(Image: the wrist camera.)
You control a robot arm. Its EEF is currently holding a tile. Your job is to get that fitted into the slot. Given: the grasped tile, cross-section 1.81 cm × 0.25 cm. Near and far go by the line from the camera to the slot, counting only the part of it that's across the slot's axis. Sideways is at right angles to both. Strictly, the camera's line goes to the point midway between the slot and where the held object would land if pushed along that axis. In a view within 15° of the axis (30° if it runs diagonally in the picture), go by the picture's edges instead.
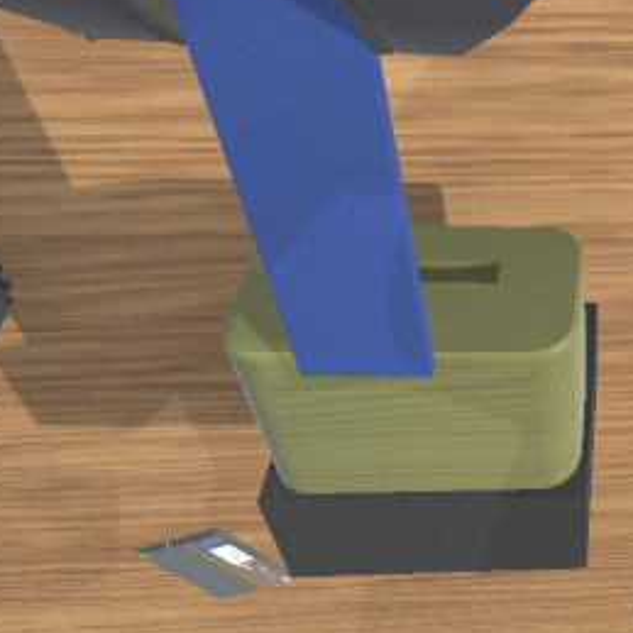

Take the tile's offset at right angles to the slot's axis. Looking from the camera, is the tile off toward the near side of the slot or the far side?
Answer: Near side
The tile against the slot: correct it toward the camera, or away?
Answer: away
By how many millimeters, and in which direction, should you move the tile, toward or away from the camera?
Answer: 16.6 mm away from the camera
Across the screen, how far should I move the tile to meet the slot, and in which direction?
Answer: 12.1 mm to the right
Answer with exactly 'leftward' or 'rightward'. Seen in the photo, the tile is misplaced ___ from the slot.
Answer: leftward
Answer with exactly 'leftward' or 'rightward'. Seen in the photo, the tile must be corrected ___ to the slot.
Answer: rightward
